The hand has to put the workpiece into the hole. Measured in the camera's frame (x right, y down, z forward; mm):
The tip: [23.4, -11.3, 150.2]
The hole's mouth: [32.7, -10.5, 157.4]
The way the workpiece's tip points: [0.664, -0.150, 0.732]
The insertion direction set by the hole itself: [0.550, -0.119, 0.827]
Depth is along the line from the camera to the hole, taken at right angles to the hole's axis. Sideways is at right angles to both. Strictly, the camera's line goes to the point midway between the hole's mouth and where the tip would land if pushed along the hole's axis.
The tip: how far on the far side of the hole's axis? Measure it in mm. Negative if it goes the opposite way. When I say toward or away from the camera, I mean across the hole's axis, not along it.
3.5
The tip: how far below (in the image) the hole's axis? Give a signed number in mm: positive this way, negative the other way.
-2.6
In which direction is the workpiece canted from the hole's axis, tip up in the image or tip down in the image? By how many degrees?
1° up
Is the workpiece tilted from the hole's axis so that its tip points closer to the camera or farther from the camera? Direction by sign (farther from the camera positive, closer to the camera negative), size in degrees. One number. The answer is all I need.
-9
